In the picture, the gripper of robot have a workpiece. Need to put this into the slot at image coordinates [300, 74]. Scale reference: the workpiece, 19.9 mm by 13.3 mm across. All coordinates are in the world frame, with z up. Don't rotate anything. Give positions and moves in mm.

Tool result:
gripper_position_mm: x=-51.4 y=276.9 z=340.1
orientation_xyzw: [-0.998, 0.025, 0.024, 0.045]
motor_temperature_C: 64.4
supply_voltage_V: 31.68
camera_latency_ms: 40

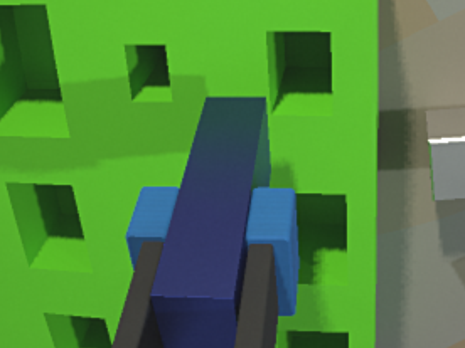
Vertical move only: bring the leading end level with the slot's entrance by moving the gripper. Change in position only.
x=0.0 y=0.0 z=-11.9
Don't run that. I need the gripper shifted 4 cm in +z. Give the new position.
x=-51.4 y=276.9 z=380.1
